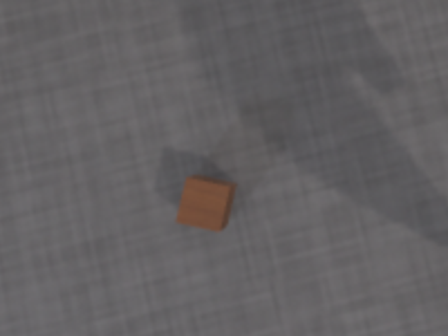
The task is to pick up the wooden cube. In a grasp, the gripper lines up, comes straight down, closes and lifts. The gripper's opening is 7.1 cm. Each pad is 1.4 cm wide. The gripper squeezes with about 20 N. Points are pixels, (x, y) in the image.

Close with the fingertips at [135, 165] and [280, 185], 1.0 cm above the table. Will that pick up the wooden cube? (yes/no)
yes
